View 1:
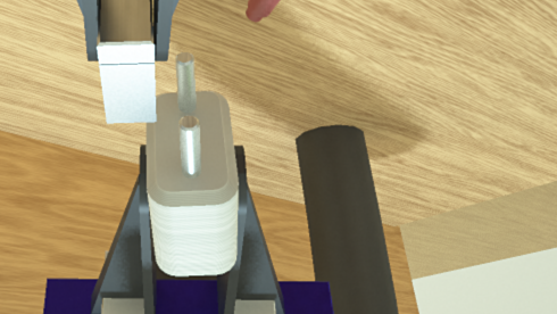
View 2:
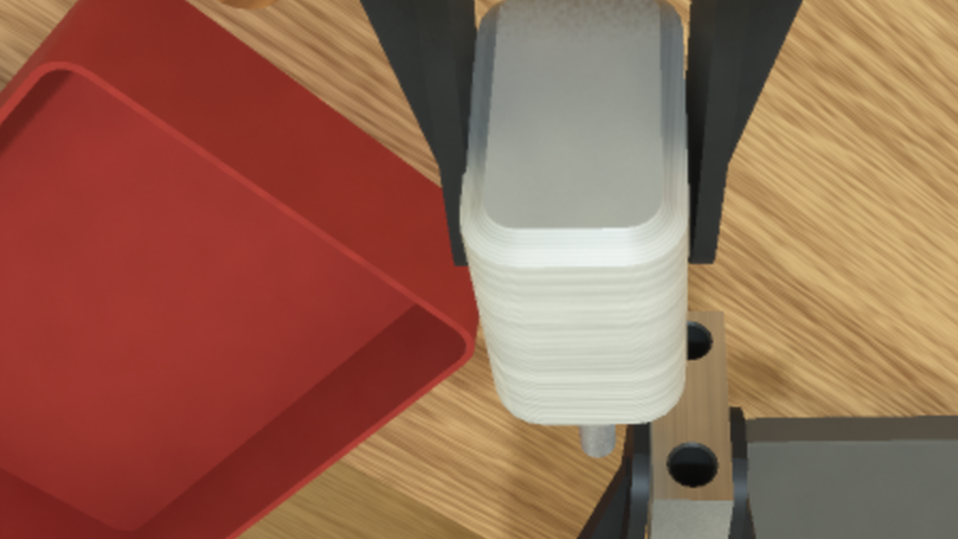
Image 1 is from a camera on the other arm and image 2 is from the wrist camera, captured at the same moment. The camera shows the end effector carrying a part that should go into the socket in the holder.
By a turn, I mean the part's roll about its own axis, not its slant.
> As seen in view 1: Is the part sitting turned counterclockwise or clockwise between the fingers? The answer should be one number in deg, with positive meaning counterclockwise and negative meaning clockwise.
2
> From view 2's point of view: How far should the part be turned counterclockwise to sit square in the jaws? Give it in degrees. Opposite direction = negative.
2
